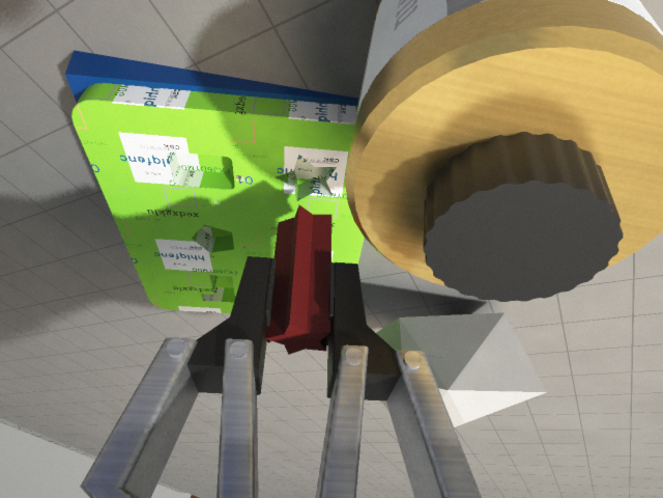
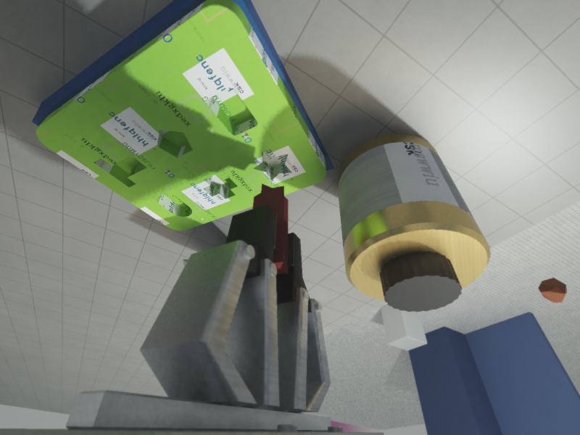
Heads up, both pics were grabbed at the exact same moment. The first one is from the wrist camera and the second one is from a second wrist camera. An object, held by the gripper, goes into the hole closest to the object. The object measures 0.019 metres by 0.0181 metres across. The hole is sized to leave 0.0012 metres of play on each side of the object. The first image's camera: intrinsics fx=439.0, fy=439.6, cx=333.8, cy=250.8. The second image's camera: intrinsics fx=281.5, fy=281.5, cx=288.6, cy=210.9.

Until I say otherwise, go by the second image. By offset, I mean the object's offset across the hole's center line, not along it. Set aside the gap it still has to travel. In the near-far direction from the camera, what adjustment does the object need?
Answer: Move it nearer the camera.

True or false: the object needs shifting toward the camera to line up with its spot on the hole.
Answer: True
